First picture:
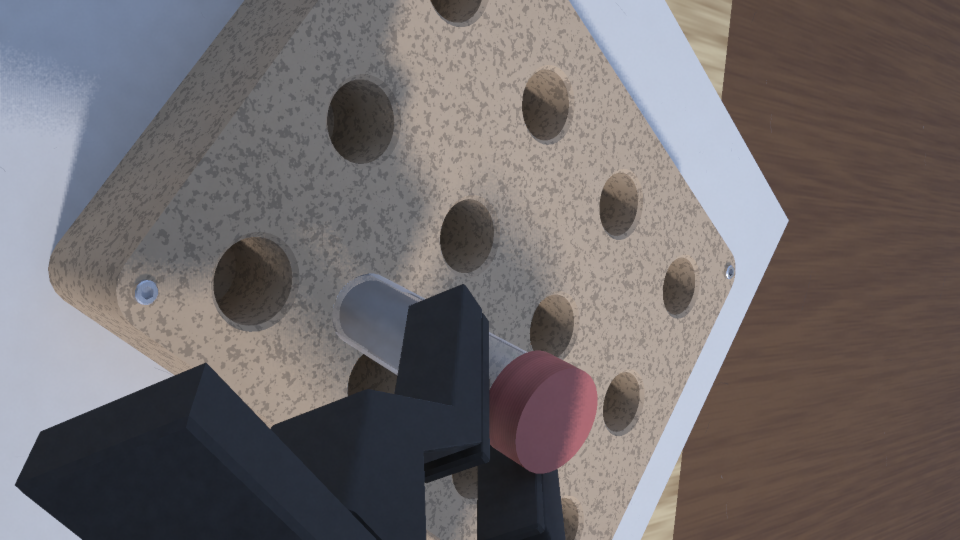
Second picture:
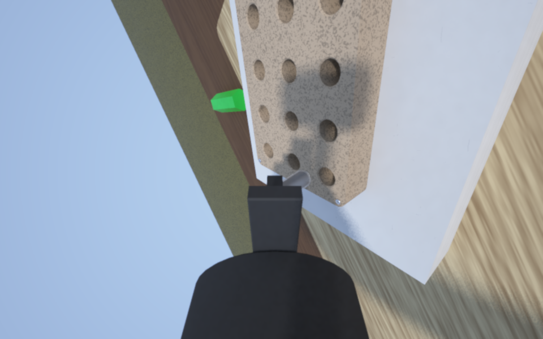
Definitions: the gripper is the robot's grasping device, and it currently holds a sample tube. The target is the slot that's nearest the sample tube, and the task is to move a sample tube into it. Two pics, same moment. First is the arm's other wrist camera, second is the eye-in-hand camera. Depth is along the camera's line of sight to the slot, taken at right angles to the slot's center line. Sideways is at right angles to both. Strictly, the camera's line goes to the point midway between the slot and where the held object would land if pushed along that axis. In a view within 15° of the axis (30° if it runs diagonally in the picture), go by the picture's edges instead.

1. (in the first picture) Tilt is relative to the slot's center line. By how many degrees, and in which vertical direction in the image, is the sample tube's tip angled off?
10.3° up
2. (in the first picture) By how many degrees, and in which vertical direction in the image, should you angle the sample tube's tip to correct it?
10.3° down
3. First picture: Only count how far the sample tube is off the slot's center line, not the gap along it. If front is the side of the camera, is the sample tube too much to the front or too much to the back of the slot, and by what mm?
Too much to the back, 8.4 mm.
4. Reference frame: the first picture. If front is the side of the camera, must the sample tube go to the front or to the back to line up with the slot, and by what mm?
To the front, 8.4 mm.
